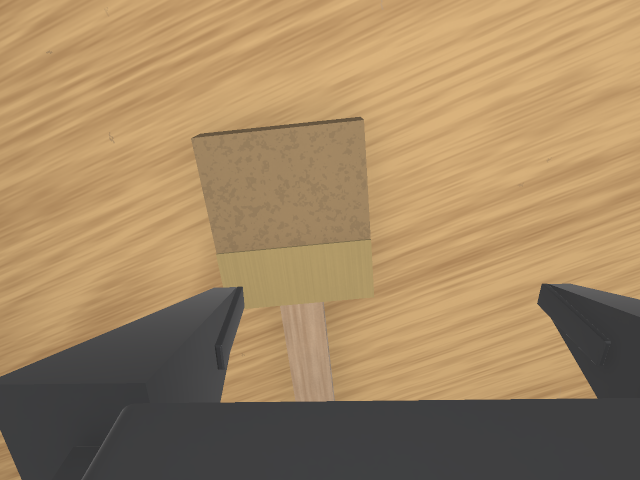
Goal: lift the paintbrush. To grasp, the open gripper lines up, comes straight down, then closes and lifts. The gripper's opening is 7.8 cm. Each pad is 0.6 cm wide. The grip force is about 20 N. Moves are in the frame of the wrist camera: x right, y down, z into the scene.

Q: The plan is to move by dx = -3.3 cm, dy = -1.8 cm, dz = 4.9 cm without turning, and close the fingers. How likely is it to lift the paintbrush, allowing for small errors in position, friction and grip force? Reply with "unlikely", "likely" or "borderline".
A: borderline

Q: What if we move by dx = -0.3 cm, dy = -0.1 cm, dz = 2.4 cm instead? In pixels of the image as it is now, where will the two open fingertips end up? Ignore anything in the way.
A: (248, 284) and (488, 281)

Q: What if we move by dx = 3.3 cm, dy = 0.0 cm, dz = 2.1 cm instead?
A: (360, 286) and (604, 284)

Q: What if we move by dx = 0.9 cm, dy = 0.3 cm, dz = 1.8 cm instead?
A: (285, 297) and (535, 295)

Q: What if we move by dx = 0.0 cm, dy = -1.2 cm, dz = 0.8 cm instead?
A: (249, 251) and (522, 248)

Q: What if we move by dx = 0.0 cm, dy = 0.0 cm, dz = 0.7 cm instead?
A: (249, 292) and (524, 289)

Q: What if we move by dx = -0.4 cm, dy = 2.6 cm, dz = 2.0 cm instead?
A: (243, 371) and (491, 368)
